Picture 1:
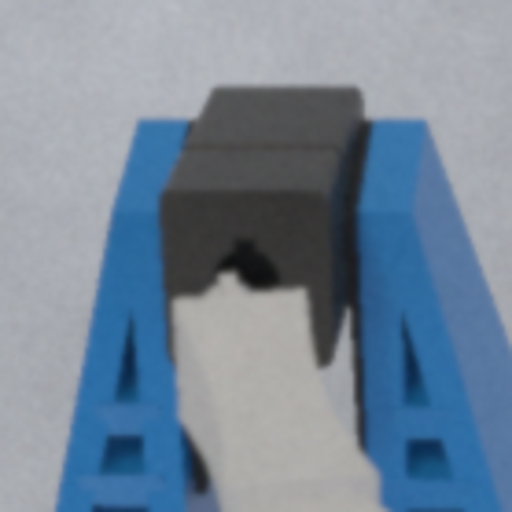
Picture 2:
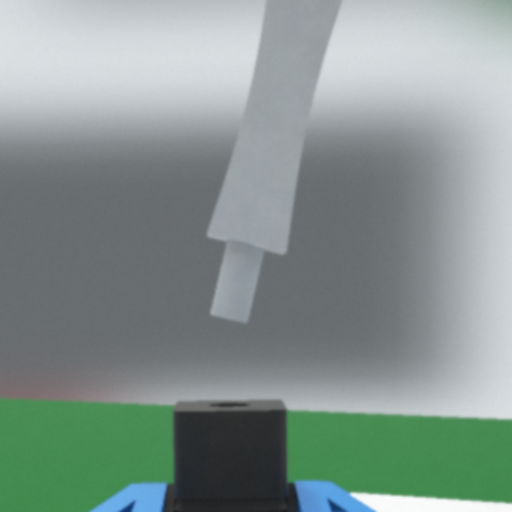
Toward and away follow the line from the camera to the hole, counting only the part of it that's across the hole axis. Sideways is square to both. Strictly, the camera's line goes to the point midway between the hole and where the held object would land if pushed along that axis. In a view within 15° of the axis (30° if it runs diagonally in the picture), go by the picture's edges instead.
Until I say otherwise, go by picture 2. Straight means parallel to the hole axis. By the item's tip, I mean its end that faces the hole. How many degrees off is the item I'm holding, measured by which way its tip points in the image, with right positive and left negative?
-14°
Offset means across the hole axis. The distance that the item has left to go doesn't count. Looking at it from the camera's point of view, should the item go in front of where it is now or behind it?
front
